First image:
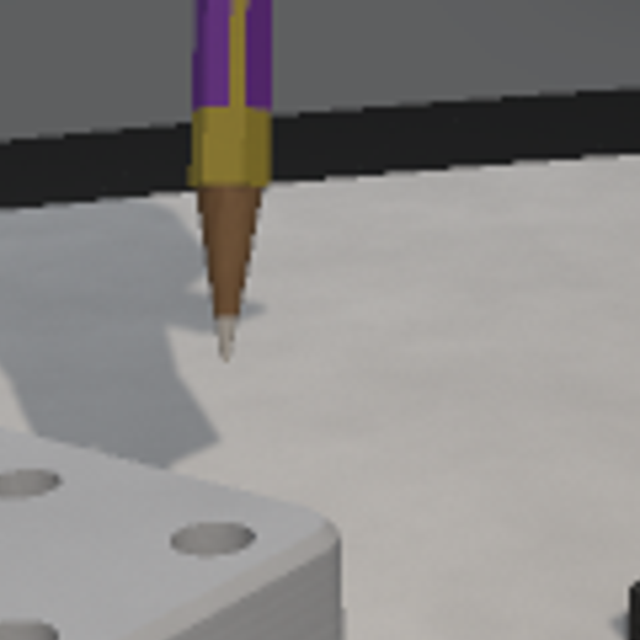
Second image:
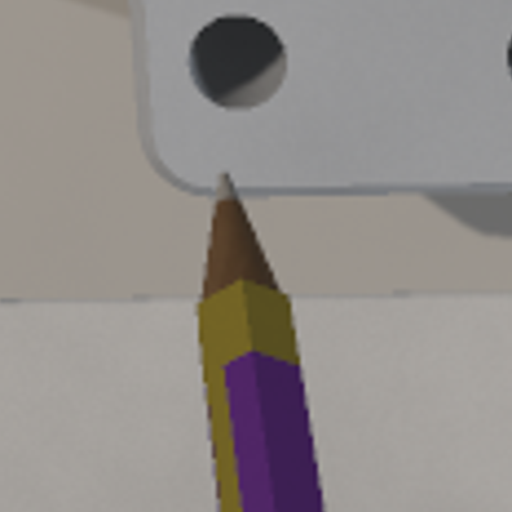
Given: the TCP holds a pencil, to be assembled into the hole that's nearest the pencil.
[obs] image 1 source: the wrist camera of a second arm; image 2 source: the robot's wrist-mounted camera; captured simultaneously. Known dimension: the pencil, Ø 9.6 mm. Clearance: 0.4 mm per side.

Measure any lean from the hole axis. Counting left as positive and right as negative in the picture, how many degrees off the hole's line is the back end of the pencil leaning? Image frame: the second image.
-11°
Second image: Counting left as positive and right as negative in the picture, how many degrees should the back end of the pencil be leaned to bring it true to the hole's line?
11°
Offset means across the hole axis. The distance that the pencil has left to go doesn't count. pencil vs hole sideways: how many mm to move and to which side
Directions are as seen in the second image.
0.7 mm, left
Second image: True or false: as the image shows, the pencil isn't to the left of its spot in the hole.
True
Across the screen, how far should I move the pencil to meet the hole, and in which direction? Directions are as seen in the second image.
0.7 mm to the left
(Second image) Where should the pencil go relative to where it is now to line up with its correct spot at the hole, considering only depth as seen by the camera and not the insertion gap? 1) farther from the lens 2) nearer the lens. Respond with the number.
2
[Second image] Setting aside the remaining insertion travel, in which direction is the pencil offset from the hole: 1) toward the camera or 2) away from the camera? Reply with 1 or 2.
2
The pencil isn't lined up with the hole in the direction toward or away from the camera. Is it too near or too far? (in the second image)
Too far
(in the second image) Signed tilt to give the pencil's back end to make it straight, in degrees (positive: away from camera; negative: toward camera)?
-15°
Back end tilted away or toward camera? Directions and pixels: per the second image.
away
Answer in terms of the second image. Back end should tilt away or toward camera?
toward
